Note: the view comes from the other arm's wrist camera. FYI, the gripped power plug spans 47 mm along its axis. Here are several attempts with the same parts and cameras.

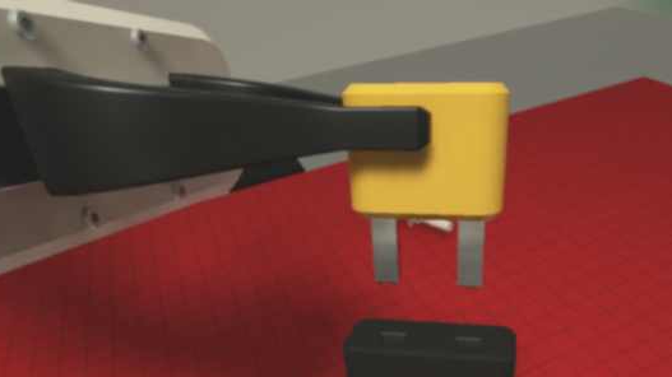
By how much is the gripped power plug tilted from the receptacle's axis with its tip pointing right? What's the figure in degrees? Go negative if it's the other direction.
0
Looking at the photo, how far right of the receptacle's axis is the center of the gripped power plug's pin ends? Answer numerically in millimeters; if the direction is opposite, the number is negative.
0

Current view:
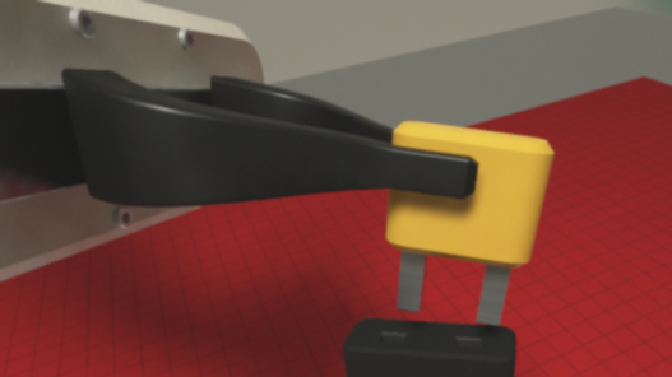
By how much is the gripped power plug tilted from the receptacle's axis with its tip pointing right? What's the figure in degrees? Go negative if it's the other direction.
-7
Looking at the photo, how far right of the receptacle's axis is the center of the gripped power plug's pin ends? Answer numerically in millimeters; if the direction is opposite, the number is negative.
5

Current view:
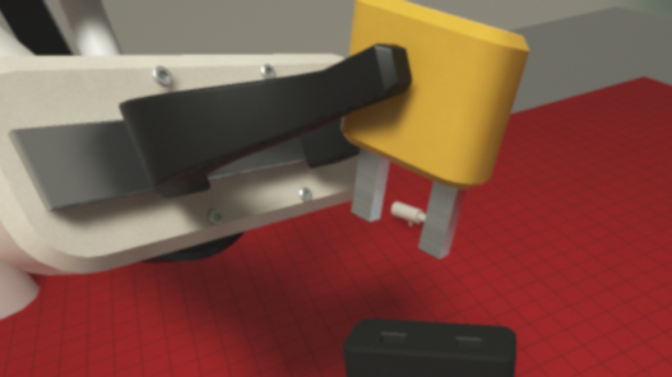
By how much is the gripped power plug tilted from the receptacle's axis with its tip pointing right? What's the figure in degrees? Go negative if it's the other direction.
-13
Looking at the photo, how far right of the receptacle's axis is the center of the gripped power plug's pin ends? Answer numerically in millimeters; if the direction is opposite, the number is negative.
-8

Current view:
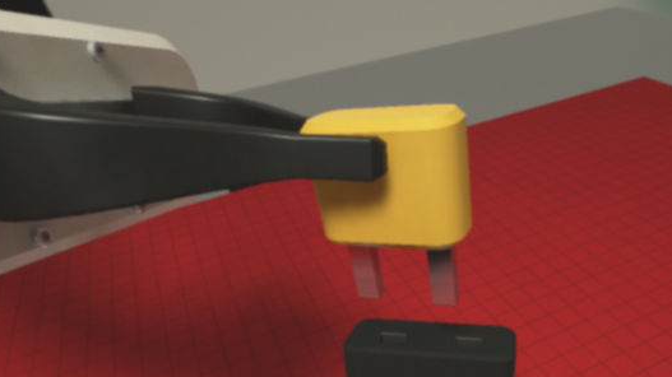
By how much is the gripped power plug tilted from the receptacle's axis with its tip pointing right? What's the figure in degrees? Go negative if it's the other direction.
6
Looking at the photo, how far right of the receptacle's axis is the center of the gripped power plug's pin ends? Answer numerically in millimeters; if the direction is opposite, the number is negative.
-6

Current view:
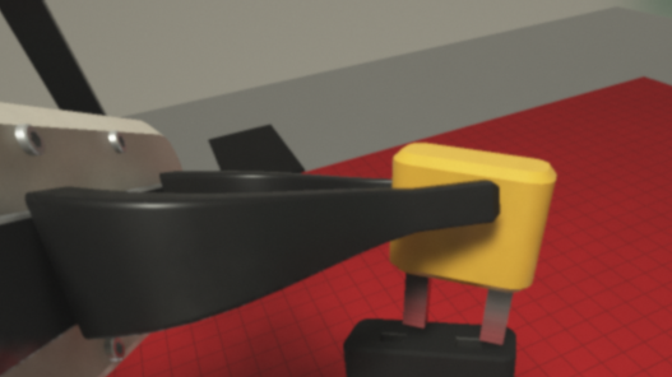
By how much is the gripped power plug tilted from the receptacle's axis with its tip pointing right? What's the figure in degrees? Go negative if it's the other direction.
-5
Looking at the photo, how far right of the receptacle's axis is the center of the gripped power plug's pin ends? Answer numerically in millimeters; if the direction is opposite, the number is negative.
7

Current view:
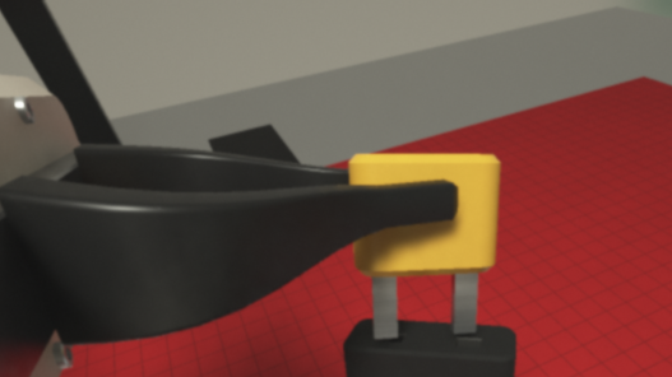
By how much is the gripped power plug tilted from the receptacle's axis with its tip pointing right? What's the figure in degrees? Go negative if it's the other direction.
-1
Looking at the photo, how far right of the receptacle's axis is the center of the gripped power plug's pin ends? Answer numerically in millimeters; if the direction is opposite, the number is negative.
-1

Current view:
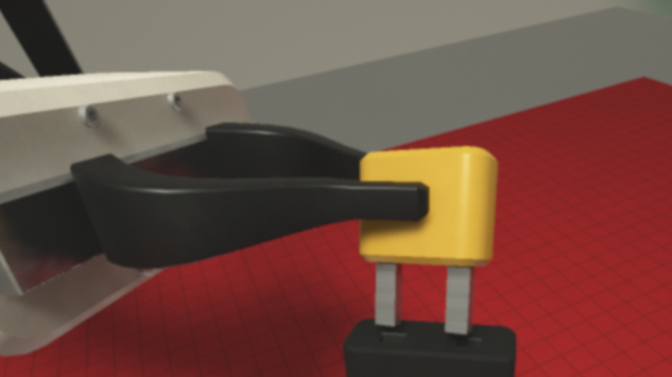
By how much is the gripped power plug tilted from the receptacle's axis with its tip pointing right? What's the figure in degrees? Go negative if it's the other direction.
-3
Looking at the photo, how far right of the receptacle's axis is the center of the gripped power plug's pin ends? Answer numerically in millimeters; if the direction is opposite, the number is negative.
-2

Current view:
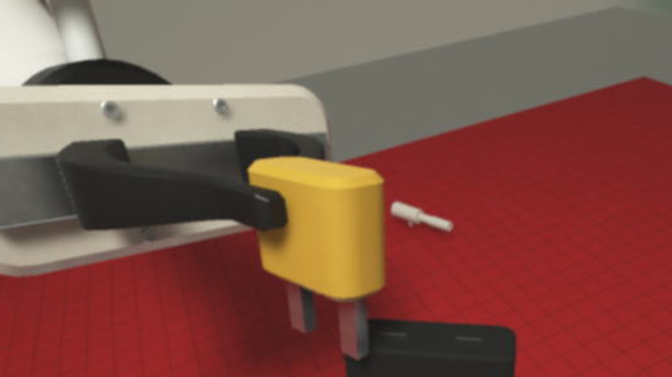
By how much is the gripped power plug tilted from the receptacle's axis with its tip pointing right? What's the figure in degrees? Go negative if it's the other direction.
-2
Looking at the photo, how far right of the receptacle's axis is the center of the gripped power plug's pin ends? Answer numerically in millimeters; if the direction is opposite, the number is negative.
-28
